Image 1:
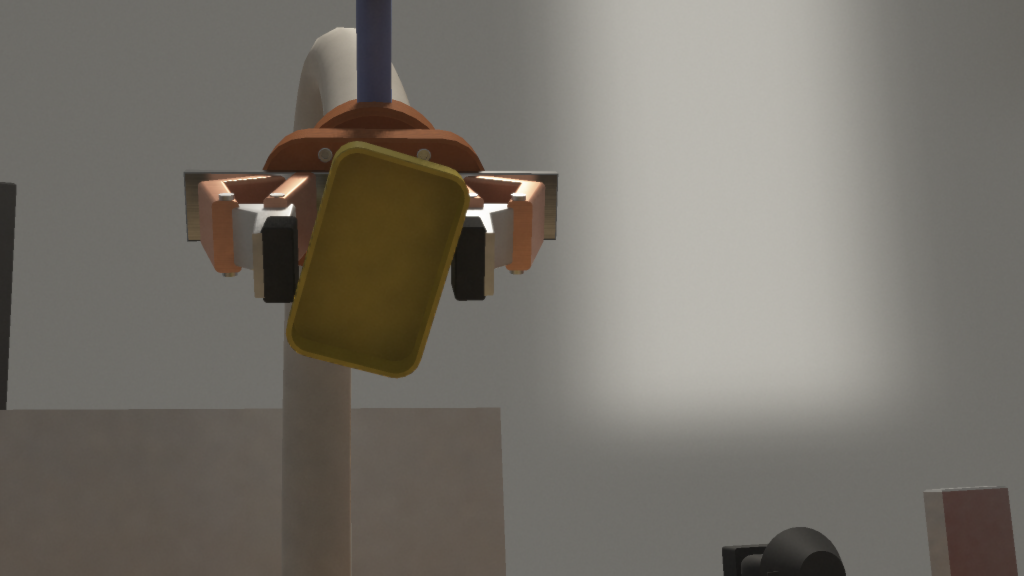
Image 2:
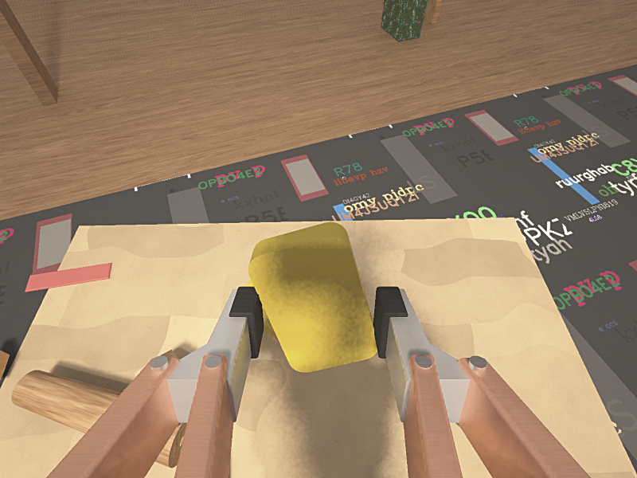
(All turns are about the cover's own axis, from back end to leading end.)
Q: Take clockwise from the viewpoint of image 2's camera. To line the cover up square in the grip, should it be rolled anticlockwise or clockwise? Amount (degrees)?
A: clockwise, 16 degrees

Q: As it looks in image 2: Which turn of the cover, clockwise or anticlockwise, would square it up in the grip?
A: clockwise

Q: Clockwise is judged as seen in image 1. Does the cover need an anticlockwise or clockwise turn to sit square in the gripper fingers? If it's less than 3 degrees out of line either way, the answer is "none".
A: anticlockwise

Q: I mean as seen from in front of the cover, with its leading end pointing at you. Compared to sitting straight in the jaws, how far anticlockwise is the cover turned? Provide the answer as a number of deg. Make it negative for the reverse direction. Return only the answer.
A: -16

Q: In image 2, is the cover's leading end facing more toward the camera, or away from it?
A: away
